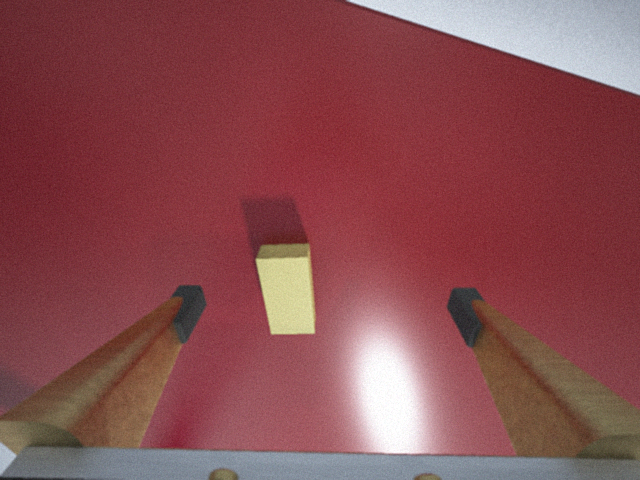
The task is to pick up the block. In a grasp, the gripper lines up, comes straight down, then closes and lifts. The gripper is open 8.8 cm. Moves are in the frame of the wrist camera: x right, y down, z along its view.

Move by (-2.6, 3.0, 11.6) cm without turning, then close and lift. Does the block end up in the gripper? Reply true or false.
true

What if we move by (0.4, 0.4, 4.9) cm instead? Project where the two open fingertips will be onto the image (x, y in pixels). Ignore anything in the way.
(250, 284) and (413, 285)

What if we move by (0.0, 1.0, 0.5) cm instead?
(210, 317) and (442, 320)

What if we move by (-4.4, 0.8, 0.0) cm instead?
(83, 317) and (324, 320)

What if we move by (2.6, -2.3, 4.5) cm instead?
(289, 234) and (456, 235)
